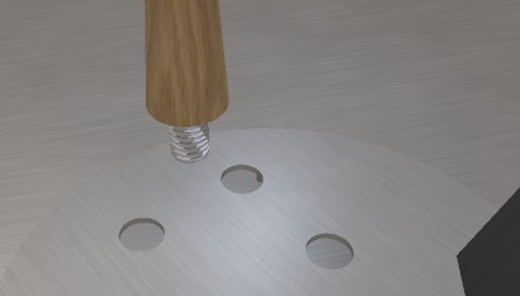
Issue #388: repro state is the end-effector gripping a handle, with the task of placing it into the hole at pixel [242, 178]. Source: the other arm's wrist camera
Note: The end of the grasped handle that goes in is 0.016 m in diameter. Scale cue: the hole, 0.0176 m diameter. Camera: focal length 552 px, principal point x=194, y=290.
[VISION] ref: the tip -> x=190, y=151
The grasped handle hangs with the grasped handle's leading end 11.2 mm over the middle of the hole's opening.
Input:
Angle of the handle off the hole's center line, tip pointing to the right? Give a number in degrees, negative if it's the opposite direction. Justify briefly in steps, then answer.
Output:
Tip at x=190, y=151
50 mm back along its center line: x=183, y=28
If it were straight, that would be at x=186, y=29
The difference has a component of 2.9 px to the left
At about 3.04 px/mm, that's 2.9 / 3.04 = 1.0 mm
Its back end leans asin(1.0 / 50) = 1° that way, so its tip points to the right
Final answer: 1

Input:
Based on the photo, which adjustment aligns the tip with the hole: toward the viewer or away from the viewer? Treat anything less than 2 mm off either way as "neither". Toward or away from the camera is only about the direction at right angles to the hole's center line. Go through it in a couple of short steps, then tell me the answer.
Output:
Tip at x=190, y=151, hole at x=242, y=178
Gap along the axis ≈ 11.2 mm
Pushed straight in, it lands at x=191, y=172
Its miss has a component of 5.8 px away from the viewer
Scale that way ≈ 1.63 px/mm
Offset = 5.8 / 1.63 = 3.6 mm
Final answer: toward
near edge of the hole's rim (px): x=242, y=193
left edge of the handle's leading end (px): x=172, y=151
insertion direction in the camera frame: [0.02, 0.60, 0.80]
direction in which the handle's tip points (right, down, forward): [0.04, 0.60, 0.80]
